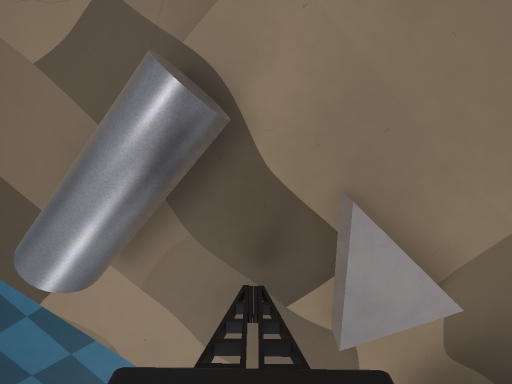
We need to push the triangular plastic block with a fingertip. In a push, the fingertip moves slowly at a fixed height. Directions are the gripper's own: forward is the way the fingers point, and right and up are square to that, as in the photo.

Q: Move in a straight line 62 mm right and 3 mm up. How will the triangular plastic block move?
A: It slides along with almost no turn.
